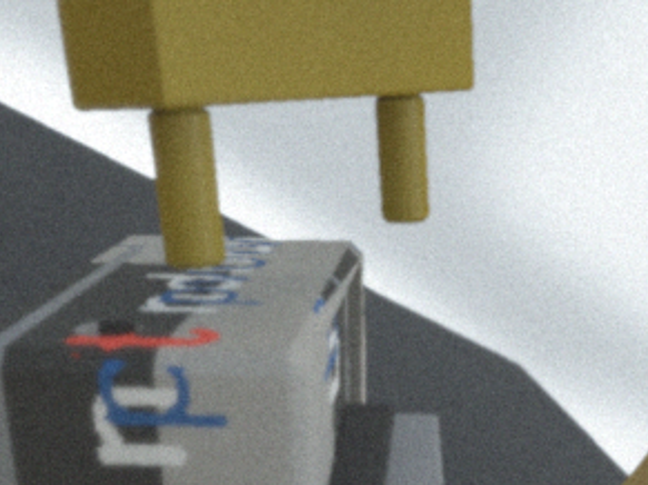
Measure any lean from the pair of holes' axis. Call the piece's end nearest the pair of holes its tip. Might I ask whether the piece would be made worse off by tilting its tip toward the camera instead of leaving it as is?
Yes
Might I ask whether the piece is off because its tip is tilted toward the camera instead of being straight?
Yes
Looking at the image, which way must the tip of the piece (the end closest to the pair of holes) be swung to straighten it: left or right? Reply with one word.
left
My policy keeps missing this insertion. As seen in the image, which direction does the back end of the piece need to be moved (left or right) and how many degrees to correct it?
Right, 3 degrees
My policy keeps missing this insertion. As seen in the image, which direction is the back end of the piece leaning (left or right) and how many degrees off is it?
Left, 3 degrees
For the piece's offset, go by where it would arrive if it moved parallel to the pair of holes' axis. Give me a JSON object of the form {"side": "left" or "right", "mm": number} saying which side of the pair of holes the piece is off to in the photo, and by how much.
{"side": "right", "mm": 16.9}
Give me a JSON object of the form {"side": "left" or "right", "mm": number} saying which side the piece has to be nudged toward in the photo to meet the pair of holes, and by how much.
{"side": "left", "mm": 16.9}
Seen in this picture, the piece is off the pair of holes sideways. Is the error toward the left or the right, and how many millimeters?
Toward the right, 16.9 mm
